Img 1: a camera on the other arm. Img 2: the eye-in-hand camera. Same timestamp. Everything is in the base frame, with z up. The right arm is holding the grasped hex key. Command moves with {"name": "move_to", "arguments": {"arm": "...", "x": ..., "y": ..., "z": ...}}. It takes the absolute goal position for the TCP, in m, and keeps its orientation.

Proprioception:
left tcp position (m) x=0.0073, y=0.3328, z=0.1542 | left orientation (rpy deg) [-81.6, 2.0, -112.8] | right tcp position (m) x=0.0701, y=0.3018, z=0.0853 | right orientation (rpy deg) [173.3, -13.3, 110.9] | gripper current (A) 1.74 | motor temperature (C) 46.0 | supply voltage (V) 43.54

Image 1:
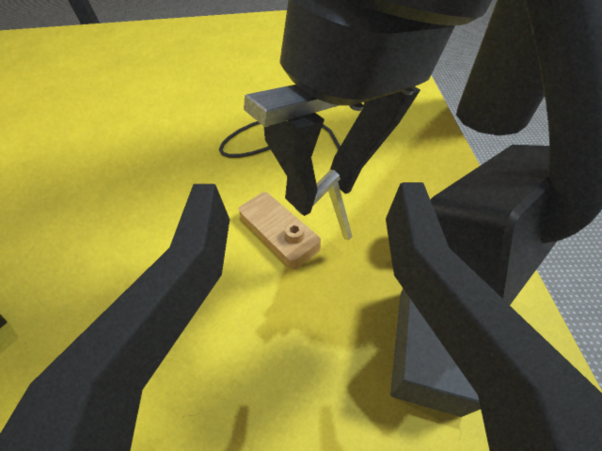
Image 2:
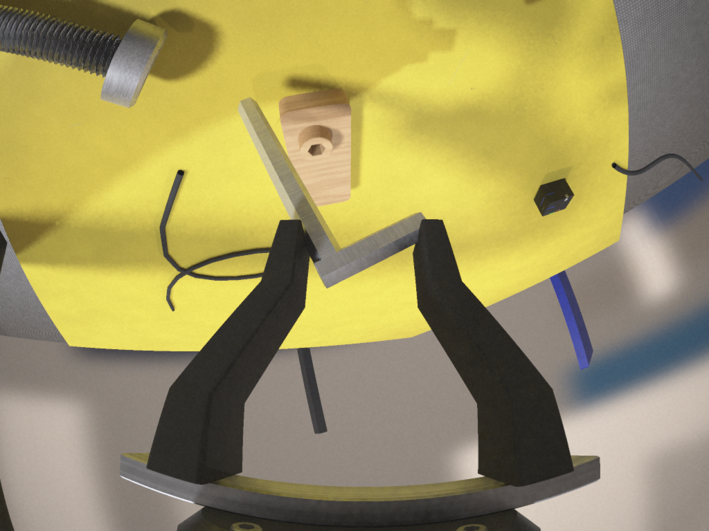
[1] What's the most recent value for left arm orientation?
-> [-81.6, 2.0, -112.8]
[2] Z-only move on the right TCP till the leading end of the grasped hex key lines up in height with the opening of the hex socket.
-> {"name": "move_to", "arguments": {"arm": "right", "x": 0.0701, "y": 0.3018, "z": 0.0833}}
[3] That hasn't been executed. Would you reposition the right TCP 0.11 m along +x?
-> {"name": "move_to", "arguments": {"arm": "right", "x": 0.1801, "y": 0.3018, "z": 0.0853}}
